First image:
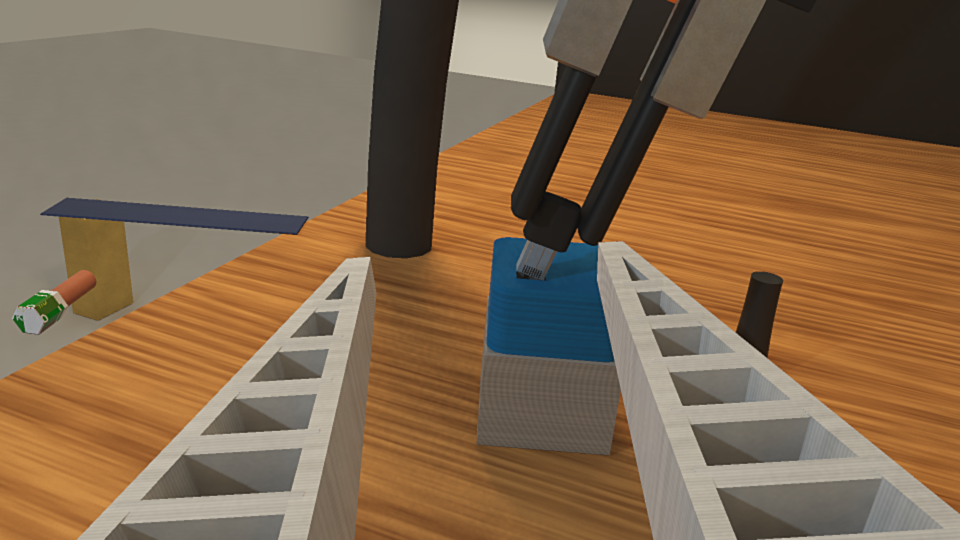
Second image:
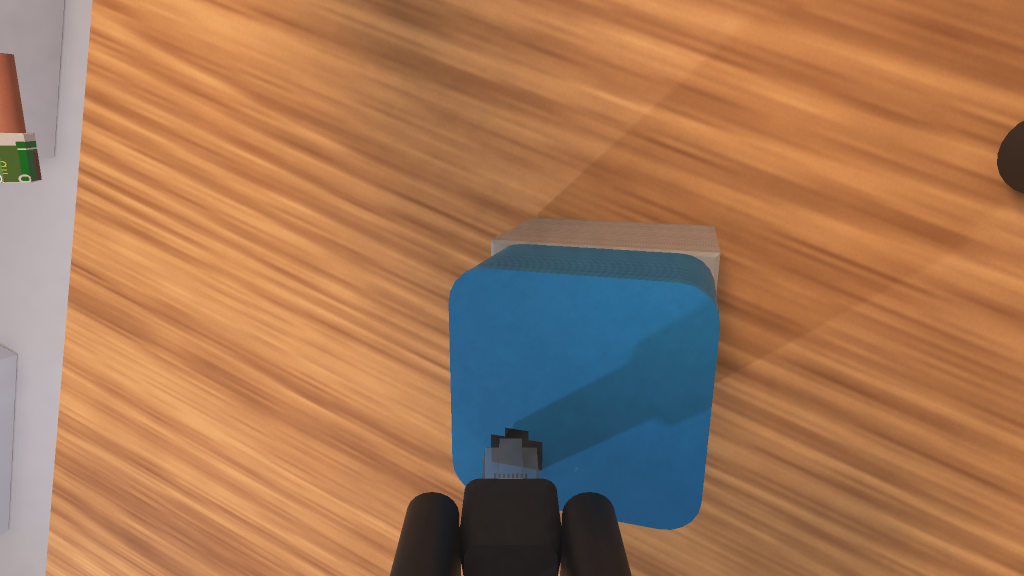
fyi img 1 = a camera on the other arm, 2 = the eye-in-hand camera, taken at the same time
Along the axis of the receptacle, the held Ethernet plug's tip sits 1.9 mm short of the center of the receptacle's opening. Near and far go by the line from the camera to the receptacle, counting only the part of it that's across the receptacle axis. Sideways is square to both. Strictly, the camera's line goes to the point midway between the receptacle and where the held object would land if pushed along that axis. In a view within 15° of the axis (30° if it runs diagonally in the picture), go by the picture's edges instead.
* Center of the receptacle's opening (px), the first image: (531, 276)
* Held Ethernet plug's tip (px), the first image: (529, 272)
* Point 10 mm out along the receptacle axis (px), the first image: (533, 253)
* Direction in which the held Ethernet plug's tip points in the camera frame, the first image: [-0.36, 0.84, 0.41]
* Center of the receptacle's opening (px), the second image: (516, 452)
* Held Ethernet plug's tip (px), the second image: (510, 459)
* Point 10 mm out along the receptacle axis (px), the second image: (503, 476)
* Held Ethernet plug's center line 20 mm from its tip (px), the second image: (510, 519)
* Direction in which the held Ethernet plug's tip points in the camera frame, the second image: [0.00, -0.30, 0.95]
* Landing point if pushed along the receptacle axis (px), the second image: (513, 455)
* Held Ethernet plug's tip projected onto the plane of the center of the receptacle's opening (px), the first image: (529, 276)
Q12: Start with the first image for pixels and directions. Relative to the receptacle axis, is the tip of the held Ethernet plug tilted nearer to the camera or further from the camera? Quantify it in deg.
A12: Further, 0.8°
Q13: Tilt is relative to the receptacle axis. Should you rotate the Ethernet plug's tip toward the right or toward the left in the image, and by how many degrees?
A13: Toward the right, 16.9°
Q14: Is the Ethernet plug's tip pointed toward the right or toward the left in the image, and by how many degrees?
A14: Toward the left, 16.9°
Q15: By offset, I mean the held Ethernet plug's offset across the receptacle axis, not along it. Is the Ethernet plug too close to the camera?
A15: Yes.
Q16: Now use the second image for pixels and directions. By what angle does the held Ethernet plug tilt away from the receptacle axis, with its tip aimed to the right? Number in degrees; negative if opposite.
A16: -16.0
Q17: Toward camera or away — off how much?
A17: 1 mm away from the camera.
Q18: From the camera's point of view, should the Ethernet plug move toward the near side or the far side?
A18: Toward the near side.
